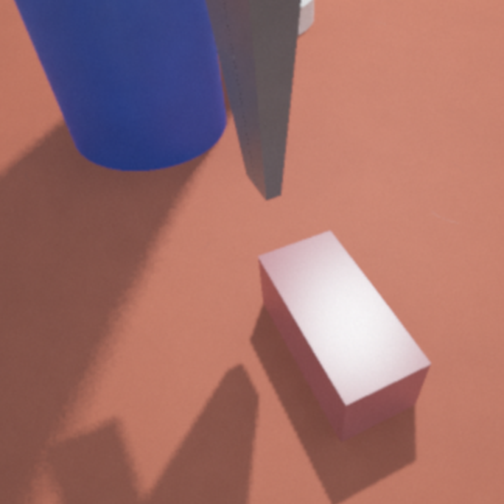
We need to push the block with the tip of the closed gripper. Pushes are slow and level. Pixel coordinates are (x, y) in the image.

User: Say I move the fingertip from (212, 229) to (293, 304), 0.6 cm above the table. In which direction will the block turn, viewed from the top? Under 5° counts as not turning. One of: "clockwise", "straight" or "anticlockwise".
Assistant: straight
